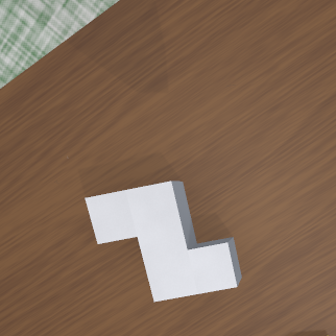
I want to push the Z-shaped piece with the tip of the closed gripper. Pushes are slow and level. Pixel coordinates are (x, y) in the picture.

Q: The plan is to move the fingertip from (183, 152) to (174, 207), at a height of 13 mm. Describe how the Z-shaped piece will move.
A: It slides along with almost no turn.
